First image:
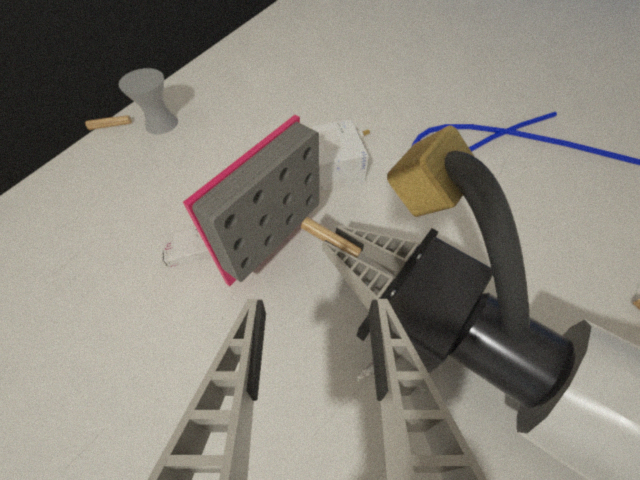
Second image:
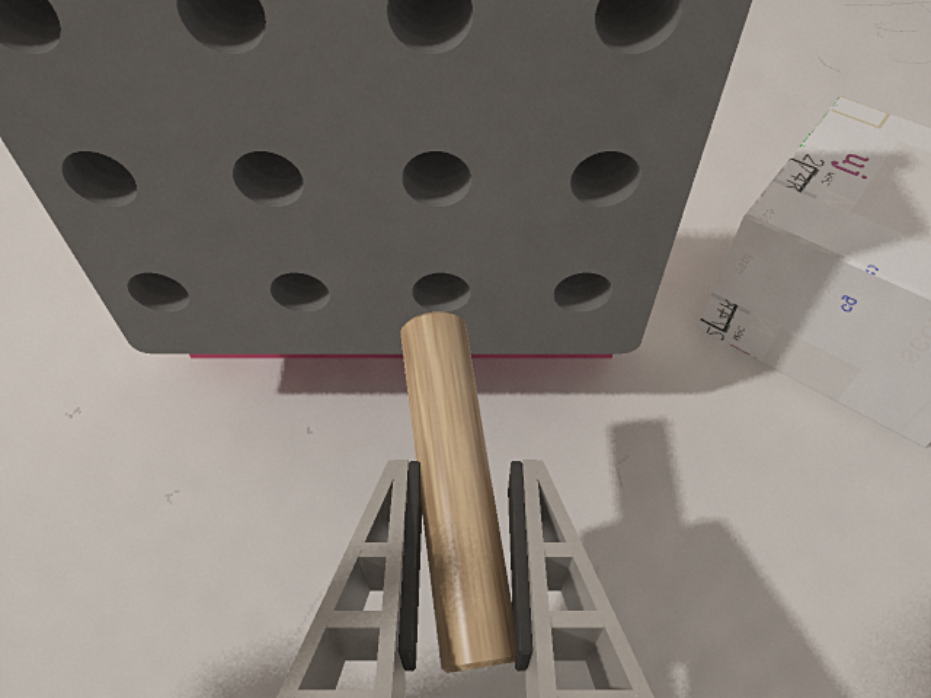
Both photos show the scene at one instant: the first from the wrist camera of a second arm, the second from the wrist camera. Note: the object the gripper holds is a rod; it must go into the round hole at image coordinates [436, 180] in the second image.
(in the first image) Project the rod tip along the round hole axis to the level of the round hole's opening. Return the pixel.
x=288, y=212
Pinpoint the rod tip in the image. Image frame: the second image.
x=432, y=325
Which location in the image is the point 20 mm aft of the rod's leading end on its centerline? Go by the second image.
x=451, y=452
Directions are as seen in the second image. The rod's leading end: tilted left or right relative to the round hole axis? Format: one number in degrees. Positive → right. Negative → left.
-9
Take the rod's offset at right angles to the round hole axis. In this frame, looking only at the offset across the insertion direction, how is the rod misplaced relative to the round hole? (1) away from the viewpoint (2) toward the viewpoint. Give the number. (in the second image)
1
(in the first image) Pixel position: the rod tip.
x=303, y=222
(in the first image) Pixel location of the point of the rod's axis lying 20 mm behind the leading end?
x=326, y=235
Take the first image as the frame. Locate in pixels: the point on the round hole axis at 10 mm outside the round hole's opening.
x=298, y=205
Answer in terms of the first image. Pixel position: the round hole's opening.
x=287, y=198
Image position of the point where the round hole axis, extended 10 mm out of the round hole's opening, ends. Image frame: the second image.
x=435, y=226
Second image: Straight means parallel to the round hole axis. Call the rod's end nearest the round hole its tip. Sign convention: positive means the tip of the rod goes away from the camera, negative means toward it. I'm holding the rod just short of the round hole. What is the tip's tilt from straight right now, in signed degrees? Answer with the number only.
-12
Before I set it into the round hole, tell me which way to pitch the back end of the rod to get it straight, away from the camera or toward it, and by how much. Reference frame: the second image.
Toward the camera by 12°
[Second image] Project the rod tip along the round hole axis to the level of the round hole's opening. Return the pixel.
x=435, y=254
